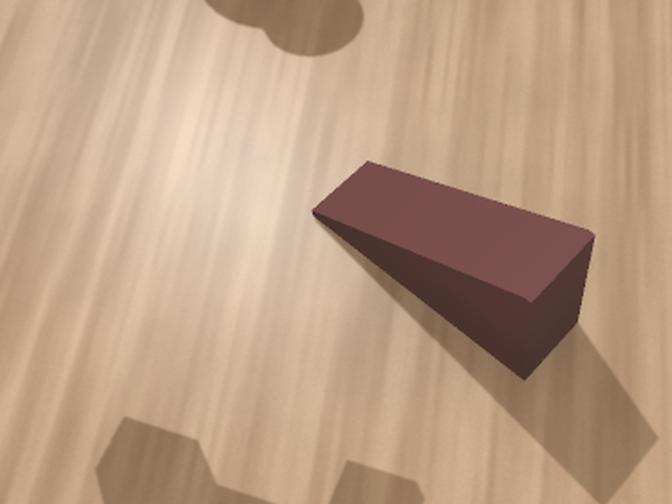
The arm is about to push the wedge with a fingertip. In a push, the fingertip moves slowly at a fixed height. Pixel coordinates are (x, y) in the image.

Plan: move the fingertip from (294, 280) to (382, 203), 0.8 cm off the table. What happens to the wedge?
It slides, and turns clockwise by about 30° (seen from above).
